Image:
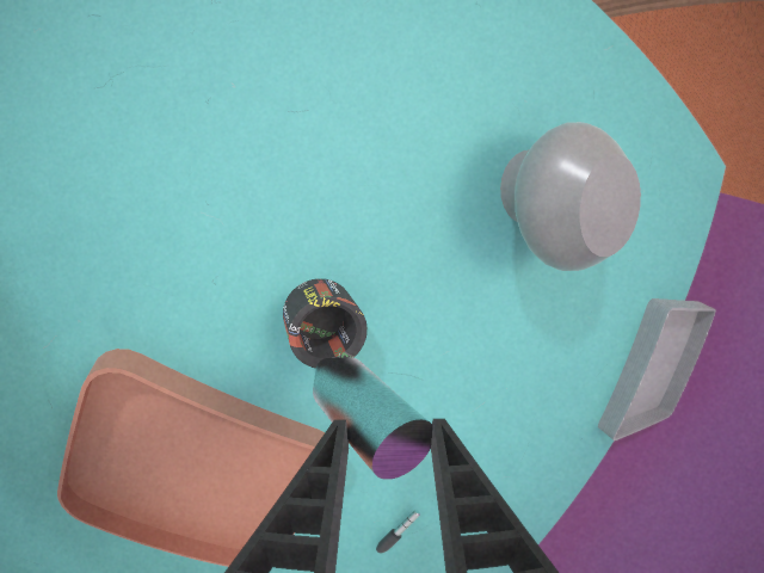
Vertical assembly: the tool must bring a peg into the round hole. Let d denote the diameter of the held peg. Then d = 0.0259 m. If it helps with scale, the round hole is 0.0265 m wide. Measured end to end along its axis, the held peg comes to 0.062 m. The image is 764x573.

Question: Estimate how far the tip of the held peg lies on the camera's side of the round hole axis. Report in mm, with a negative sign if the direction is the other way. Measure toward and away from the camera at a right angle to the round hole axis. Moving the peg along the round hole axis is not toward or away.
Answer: -12
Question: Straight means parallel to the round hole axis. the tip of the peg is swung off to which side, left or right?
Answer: left
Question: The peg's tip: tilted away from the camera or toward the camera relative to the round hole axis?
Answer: toward
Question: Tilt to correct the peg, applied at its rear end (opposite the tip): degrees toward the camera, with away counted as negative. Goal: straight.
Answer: 4°
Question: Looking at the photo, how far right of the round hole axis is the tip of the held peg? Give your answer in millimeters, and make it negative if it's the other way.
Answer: -7
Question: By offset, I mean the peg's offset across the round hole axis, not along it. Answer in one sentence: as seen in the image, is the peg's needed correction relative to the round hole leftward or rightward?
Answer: Its needed correction is rightward.
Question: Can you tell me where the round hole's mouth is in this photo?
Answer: (328, 335)
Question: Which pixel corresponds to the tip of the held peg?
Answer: (325, 367)
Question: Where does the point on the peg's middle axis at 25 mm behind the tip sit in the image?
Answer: (351, 395)
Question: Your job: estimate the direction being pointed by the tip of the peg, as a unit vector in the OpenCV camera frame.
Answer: [-0.54, -0.30, 0.79]
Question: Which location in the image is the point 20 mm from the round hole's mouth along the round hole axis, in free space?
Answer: (339, 357)
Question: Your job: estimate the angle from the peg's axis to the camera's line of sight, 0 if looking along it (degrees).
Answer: 39
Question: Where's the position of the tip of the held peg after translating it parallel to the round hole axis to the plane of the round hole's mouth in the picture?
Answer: (323, 362)
